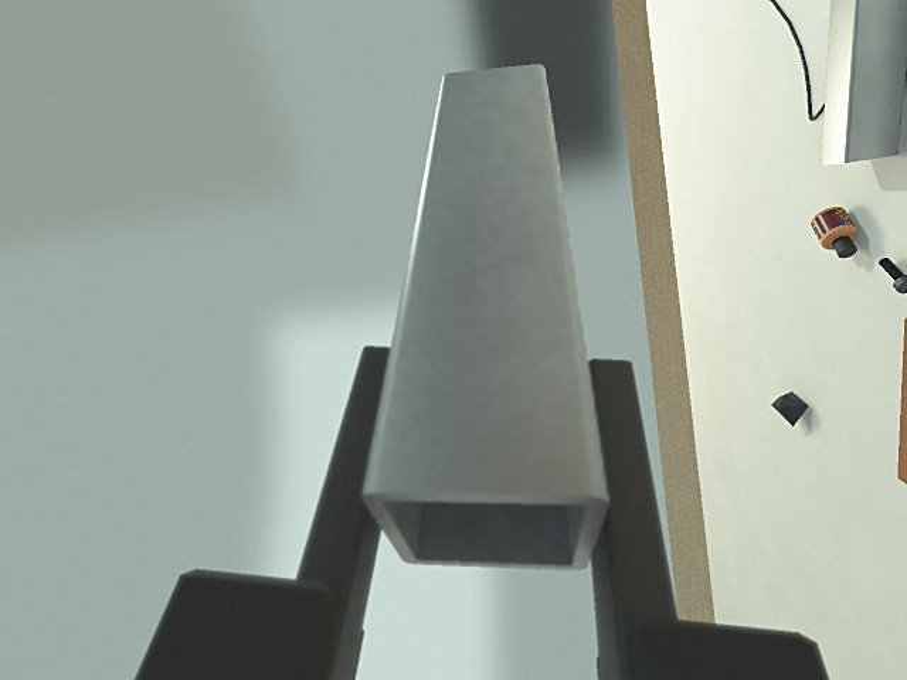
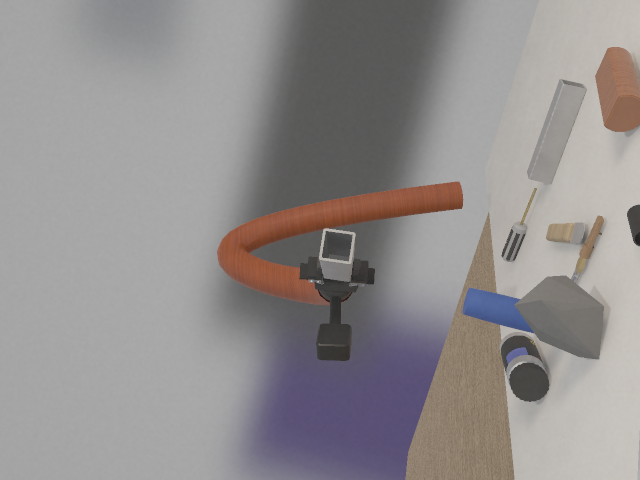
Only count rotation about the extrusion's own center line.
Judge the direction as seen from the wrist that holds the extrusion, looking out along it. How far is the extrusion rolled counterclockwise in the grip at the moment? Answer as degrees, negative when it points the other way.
5
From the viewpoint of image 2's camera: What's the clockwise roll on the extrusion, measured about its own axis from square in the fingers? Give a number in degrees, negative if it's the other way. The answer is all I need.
5
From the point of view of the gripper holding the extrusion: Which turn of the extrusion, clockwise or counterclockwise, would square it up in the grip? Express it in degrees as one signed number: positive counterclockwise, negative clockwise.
-5
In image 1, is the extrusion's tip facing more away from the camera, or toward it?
away
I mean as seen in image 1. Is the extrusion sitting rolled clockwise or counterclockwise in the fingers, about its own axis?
counterclockwise
